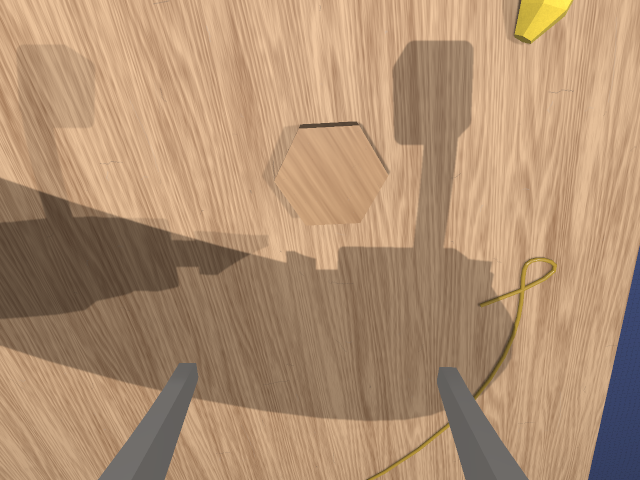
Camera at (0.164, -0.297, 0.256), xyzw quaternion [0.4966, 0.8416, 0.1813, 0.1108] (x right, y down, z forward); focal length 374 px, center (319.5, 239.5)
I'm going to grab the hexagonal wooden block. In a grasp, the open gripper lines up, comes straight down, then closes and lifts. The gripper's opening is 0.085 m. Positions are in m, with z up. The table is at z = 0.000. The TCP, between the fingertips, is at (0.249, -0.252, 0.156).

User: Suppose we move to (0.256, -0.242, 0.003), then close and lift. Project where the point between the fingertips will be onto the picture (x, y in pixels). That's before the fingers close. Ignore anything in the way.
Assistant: (327, 229)

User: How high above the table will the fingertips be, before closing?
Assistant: 0.003 m

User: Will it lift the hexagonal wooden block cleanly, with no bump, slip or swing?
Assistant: No.

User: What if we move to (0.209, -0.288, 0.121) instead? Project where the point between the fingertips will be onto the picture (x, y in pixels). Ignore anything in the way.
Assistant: (286, 197)

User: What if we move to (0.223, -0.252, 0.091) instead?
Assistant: (344, 238)
